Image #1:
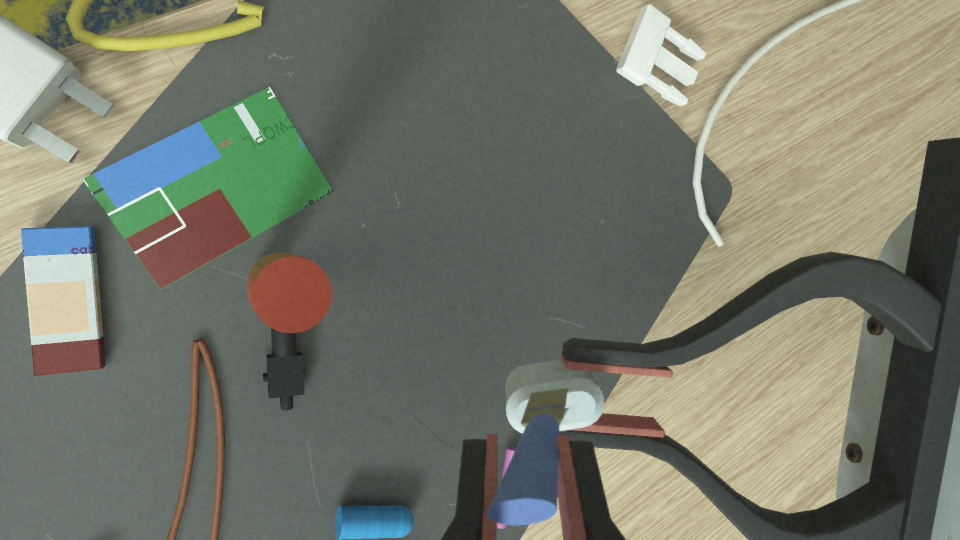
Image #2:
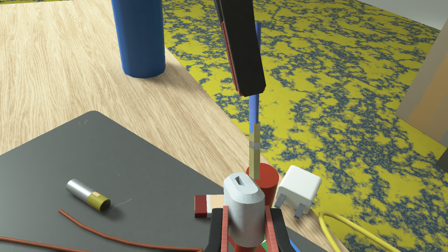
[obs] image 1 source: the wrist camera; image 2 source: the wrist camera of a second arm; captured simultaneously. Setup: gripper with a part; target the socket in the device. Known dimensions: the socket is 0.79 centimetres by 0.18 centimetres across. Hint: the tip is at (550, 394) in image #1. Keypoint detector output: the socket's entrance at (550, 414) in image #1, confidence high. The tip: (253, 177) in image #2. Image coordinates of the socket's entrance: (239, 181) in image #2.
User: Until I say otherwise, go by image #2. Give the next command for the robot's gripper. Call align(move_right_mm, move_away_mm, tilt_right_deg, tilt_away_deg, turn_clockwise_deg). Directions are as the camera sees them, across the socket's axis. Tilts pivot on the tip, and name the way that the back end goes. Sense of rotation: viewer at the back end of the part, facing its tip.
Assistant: align(-4.6, -0.8, 0, -9, 0)
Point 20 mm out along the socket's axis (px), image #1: (560, 457)
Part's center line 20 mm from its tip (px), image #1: (541, 429)
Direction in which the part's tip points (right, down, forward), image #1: [0.18, -0.10, 0.98]
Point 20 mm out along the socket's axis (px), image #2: (238, 122)
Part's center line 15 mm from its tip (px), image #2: (253, 132)
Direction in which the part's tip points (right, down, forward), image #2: [0.01, 0.99, 0.11]
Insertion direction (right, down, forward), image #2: [0.03, 0.97, 0.26]
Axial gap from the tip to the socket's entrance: 1 mm
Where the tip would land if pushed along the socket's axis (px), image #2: (253, 180)
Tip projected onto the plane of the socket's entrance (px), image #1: (549, 392)
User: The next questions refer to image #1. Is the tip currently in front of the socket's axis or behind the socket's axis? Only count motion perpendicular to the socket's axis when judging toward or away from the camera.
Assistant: In front
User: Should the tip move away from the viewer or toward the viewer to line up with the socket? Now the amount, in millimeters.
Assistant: 5 mm away
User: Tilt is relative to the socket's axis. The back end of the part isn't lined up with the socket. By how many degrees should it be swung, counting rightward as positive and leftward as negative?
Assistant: +8°
